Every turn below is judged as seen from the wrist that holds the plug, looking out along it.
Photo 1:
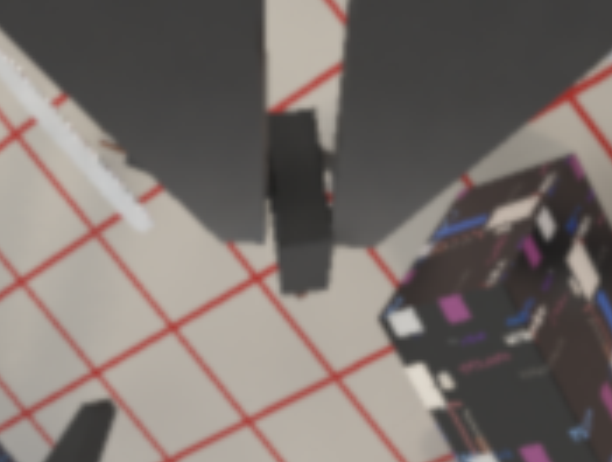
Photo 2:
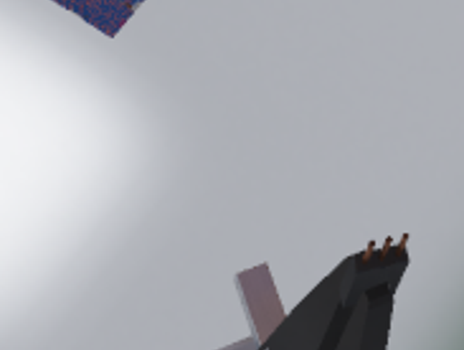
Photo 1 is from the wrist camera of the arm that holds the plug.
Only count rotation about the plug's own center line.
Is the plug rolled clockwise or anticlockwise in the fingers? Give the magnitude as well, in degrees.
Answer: 9° anticlockwise

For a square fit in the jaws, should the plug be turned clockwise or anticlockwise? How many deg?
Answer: 9° clockwise
